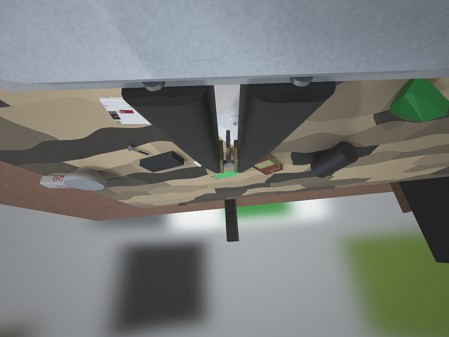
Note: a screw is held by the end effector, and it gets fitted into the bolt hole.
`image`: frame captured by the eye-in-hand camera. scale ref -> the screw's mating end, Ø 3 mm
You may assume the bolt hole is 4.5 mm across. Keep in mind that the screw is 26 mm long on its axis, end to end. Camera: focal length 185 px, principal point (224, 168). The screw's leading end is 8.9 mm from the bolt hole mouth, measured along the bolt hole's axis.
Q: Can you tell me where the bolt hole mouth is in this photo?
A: (236, 123)
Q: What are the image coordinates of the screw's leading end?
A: (228, 131)
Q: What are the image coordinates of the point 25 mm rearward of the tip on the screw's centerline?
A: (228, 164)
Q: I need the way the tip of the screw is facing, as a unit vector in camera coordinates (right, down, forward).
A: [-0.01, -0.92, 0.40]
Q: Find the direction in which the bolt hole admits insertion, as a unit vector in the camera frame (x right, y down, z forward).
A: [-0.06, -0.91, 0.41]
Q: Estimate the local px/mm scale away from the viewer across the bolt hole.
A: 0.9
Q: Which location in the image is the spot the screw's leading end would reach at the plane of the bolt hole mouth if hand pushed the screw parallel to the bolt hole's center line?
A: (227, 120)
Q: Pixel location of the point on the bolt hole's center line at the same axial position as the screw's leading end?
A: (237, 133)
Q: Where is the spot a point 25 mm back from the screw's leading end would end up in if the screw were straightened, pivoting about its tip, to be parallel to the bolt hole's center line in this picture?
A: (230, 163)
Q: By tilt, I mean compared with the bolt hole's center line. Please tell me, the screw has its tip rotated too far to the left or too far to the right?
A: Too far to the right.
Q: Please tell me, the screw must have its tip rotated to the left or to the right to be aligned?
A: To the left.
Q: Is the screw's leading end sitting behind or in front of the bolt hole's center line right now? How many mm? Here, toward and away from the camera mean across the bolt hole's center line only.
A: In front, 4.4 mm
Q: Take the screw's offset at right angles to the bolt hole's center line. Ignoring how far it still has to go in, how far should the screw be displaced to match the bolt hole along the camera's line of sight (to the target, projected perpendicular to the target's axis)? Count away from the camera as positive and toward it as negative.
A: +4.4 mm
